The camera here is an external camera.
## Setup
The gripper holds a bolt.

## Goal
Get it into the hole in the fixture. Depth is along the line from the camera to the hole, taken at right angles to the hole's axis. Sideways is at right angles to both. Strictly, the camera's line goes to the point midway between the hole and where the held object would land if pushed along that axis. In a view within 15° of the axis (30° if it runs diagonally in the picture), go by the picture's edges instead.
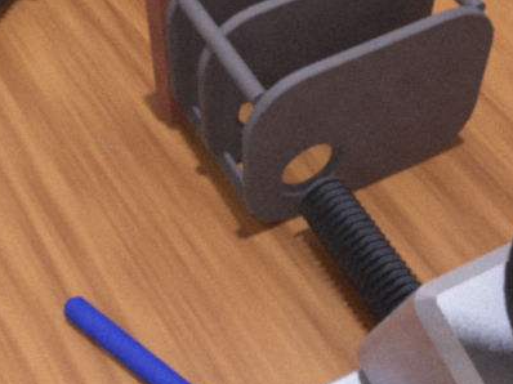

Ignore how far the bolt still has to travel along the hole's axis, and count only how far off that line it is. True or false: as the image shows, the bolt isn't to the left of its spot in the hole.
False

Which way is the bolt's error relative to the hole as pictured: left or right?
Left

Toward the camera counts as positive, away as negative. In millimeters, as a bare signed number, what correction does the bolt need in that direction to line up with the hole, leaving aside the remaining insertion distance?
5.1

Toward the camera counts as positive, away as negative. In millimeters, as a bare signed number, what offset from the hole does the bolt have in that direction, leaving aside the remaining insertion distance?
-5.1

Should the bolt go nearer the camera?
Yes
